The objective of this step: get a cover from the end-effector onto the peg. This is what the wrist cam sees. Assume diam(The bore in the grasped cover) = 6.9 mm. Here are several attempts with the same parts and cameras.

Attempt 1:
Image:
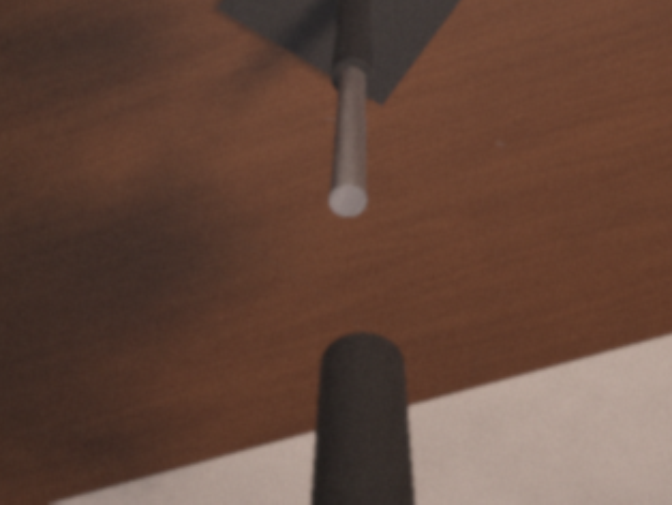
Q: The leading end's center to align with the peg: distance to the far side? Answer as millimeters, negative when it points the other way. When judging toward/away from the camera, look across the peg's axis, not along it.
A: -5
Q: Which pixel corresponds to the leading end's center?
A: (362, 363)

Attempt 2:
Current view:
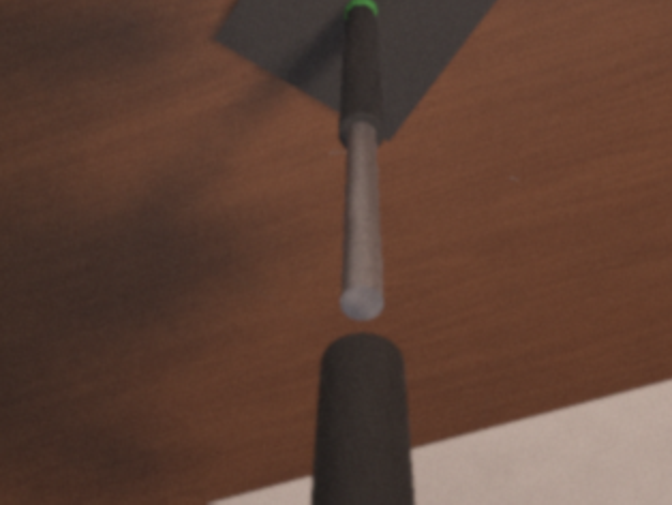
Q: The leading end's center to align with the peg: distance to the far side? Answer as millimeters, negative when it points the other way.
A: 0
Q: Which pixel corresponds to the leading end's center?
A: (362, 363)

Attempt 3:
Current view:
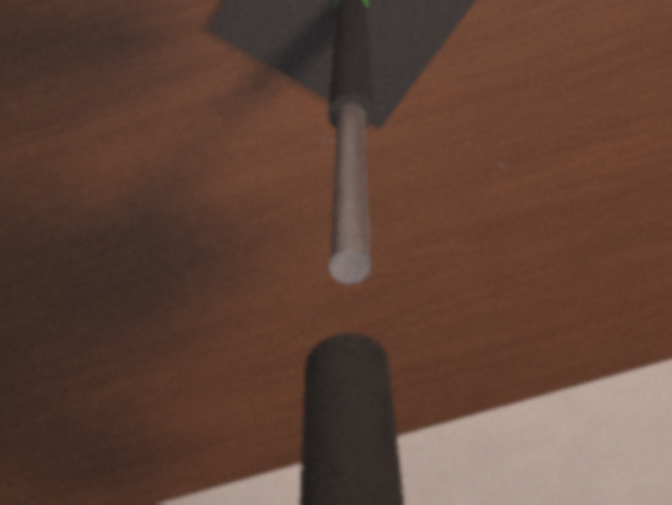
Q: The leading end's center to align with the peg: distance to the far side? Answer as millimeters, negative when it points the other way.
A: -2
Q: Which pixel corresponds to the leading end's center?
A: (347, 364)

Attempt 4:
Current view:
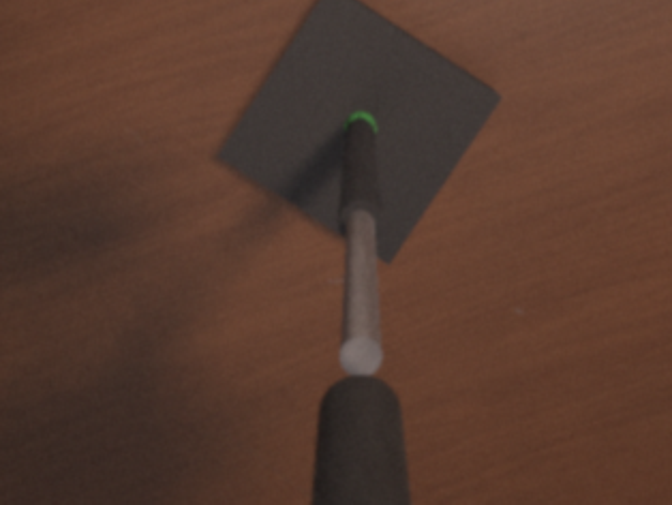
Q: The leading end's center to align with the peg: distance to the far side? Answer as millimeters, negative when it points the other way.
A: 0
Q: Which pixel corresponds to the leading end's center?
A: (360, 413)

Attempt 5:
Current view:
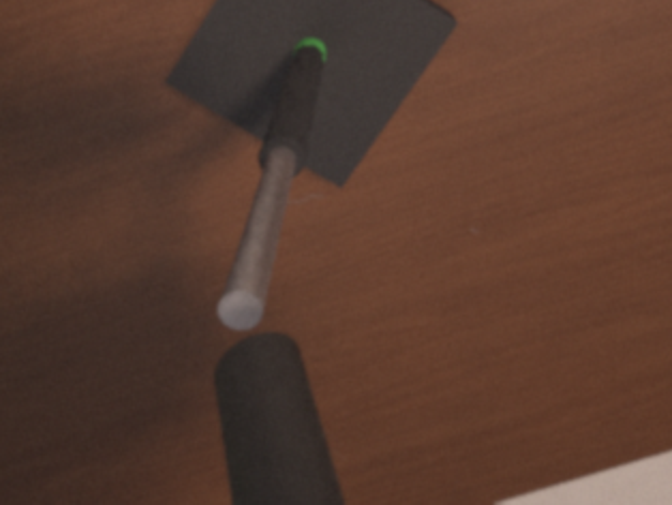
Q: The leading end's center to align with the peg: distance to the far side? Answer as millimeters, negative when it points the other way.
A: +1
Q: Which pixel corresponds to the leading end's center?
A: (257, 364)

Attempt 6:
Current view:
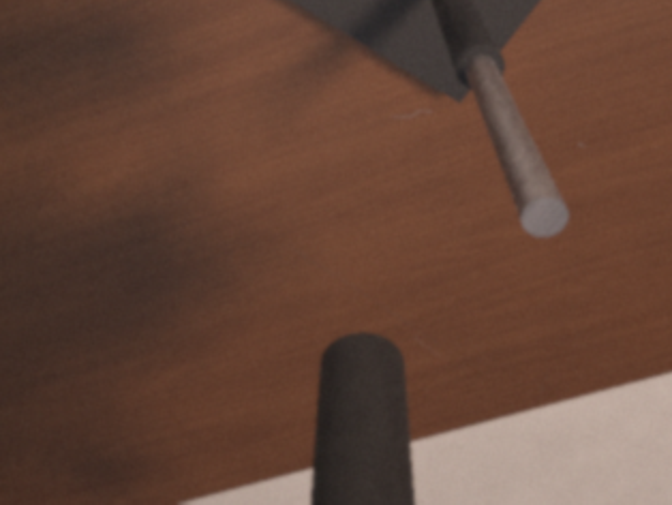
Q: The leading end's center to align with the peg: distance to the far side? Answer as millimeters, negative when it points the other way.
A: -12
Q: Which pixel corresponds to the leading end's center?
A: (362, 363)

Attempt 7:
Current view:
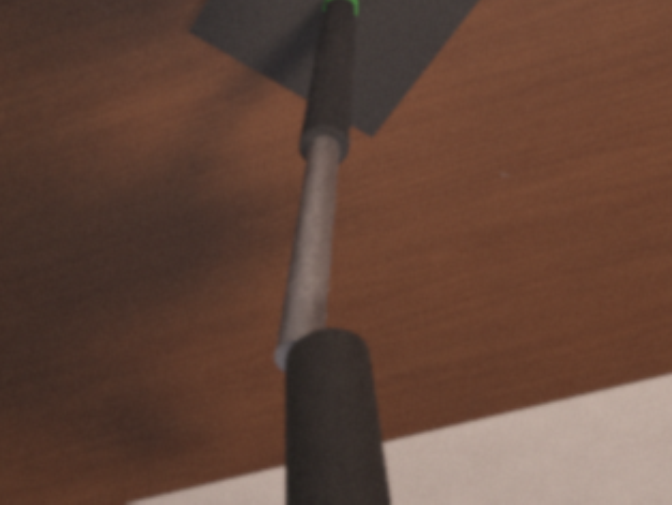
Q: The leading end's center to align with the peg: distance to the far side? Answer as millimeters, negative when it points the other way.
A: +1
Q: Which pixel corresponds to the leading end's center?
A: (327, 358)

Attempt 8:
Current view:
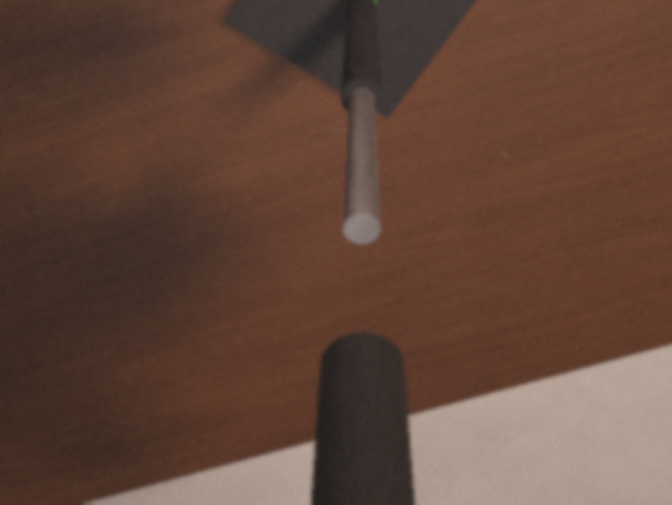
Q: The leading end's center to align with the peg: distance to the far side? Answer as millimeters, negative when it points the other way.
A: 0
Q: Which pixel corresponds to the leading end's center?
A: (362, 363)
